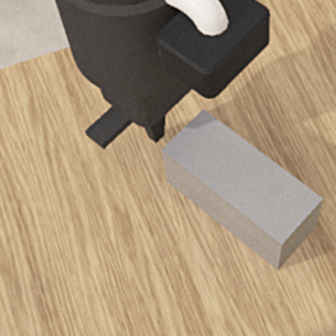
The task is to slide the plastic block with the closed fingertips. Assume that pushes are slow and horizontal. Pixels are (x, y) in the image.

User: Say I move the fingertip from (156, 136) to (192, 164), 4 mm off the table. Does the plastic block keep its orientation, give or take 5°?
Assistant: Yes.
